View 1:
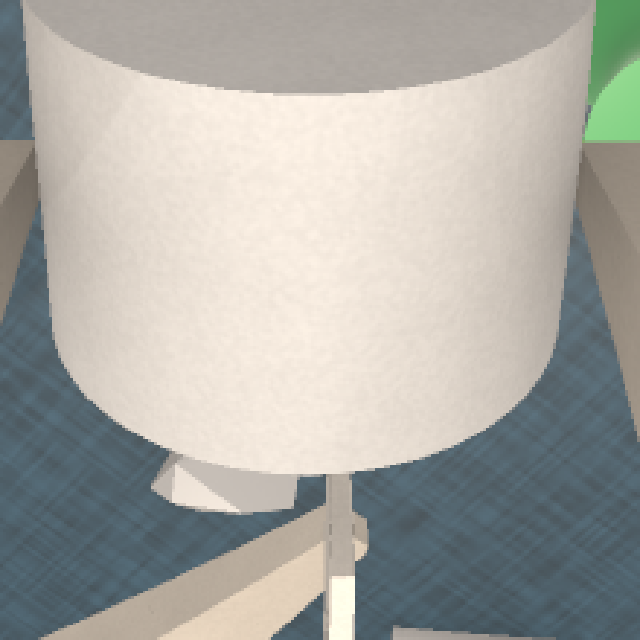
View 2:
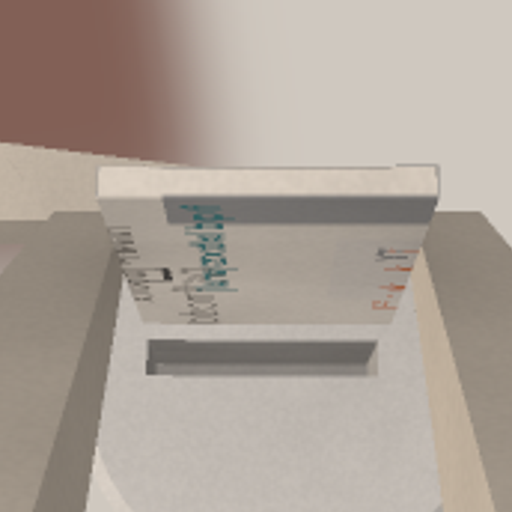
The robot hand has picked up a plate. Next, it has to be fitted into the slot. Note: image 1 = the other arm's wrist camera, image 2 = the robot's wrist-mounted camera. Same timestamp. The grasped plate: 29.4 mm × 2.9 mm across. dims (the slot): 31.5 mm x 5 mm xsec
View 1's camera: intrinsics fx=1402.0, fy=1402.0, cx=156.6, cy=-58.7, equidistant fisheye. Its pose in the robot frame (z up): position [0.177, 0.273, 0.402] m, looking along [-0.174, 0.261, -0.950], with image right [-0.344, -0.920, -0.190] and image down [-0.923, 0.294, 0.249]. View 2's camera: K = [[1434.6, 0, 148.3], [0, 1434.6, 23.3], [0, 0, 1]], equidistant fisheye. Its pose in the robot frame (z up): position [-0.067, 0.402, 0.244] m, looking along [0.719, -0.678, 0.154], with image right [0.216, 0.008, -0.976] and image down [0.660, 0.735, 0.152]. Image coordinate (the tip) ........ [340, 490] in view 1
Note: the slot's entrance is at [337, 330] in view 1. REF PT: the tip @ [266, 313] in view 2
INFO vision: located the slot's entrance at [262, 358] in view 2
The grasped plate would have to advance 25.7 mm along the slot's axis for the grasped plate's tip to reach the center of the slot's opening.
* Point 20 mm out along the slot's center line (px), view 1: [332, 459]
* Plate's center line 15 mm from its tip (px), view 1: [338, 571]
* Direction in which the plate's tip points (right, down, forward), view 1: [-0.06, -0.93, -0.37]
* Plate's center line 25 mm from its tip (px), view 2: [267, 258]
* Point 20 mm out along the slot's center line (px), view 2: [263, 331]
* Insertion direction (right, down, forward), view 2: [0.07, 0.39, 0.92]
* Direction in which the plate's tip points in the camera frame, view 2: [0.08, 0.41, 0.91]
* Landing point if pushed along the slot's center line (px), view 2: [265, 350]
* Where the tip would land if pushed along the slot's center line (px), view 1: [347, 328]
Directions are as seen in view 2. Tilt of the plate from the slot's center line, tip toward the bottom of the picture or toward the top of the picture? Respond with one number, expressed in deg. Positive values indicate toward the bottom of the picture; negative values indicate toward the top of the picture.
1
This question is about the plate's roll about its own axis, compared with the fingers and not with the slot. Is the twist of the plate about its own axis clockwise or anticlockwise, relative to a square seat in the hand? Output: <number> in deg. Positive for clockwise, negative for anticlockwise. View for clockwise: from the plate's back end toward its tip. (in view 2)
0
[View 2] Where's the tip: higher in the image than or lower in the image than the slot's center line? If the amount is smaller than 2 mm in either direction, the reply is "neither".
neither
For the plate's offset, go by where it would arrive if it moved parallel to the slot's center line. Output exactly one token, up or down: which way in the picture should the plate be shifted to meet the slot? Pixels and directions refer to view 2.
down
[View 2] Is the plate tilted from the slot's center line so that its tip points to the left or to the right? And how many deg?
0 deg
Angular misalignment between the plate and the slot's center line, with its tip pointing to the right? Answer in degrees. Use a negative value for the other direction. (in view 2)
0
